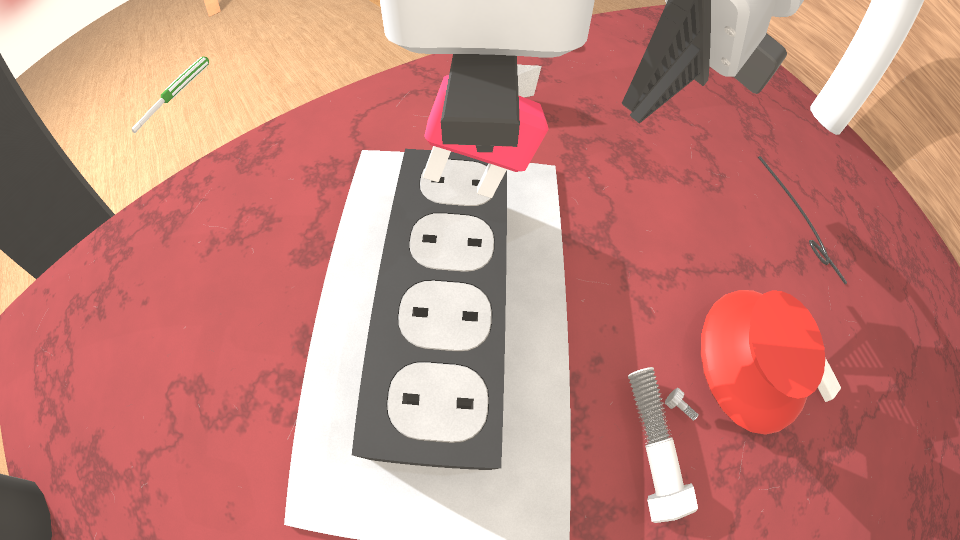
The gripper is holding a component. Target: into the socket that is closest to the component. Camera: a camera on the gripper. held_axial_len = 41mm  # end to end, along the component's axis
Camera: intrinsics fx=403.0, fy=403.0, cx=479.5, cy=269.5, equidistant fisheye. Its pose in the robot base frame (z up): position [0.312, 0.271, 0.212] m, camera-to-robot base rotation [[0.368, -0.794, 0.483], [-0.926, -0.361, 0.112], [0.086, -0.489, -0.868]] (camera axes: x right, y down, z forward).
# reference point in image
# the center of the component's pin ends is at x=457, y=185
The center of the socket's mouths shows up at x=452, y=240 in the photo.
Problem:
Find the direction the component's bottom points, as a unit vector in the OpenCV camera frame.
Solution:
[-0.37, 0.62, 0.70]
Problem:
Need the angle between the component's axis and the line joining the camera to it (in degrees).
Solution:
55.1 deg
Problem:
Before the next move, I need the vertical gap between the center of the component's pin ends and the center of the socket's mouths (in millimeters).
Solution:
44.1 mm
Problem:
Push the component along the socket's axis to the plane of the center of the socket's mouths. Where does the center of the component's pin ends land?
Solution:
x=453, y=246
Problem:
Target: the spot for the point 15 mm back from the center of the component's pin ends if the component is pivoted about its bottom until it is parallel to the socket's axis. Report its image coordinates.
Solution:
x=459, y=158
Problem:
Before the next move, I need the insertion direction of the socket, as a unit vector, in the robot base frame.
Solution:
[0.00, 0.00, -1.00]
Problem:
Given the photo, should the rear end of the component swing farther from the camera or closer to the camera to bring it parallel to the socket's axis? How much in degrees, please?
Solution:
closer, 12.0 deg
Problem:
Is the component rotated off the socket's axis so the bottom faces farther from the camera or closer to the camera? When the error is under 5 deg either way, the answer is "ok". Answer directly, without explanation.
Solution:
closer
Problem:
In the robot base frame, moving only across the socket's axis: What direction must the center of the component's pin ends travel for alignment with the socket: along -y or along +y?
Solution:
+y
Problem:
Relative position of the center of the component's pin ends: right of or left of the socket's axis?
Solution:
right
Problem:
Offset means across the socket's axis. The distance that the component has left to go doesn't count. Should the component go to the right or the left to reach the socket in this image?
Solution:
The left
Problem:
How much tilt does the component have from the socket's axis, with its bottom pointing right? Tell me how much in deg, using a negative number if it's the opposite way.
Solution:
-16.5
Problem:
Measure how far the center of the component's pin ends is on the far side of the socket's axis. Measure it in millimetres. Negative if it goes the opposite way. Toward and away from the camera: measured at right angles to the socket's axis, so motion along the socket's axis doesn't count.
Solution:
-3.4
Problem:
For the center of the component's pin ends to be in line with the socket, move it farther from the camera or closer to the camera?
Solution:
farther
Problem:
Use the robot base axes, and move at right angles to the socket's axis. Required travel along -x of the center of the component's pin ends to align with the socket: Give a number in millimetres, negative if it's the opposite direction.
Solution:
-2.8
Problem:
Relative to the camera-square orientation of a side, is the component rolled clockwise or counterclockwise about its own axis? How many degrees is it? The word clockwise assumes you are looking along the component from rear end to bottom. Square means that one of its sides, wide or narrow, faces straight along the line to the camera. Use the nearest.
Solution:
counterclockwise, 12.0 deg
